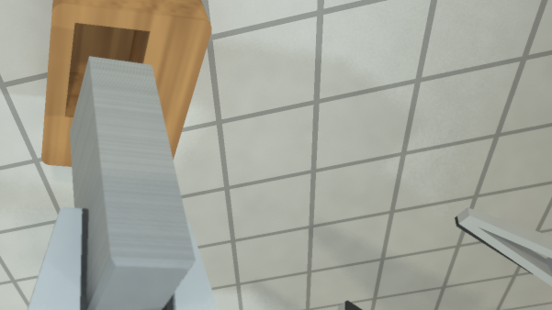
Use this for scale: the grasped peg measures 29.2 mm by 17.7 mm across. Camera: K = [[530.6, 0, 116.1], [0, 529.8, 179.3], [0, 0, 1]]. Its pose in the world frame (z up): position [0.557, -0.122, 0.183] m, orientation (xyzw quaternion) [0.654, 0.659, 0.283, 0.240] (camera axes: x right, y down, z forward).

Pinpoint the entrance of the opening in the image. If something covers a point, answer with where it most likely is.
[104, 76]
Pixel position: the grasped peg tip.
[108, 97]
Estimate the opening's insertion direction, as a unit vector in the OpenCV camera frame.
[-0.05, -0.69, 0.72]
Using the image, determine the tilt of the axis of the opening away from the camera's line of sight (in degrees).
33 degrees
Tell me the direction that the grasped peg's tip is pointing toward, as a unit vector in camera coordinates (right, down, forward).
[-0.10, -0.77, 0.63]
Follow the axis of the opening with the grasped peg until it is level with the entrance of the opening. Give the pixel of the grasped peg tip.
[106, 77]
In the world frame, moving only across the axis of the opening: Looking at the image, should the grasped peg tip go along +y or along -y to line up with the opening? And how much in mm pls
-y, 0.5 mm
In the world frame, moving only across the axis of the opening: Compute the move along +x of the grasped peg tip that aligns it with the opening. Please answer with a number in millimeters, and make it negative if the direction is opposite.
-0.4
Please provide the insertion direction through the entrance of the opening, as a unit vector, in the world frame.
[0.00, 0.00, -1.00]
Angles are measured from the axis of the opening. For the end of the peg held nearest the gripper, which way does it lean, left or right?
right
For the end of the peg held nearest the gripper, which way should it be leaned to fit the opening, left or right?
left
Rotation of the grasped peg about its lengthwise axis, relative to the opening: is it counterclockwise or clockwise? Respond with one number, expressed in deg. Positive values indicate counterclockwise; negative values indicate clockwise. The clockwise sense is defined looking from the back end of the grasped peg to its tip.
-5
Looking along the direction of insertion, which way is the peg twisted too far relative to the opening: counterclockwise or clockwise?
clockwise
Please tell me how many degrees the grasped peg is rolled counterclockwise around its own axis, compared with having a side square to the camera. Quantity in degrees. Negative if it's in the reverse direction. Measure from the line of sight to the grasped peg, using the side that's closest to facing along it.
-19
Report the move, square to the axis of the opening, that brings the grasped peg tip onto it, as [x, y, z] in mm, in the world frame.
[-0.4, -0.5, 0.0]
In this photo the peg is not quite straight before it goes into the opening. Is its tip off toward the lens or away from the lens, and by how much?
Toward the lens, 7°
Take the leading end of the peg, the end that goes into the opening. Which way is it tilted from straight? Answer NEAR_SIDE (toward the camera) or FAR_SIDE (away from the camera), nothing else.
NEAR_SIDE
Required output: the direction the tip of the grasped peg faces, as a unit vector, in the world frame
[-0.12, -0.05, -0.99]
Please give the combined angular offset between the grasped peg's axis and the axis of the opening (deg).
8 degrees
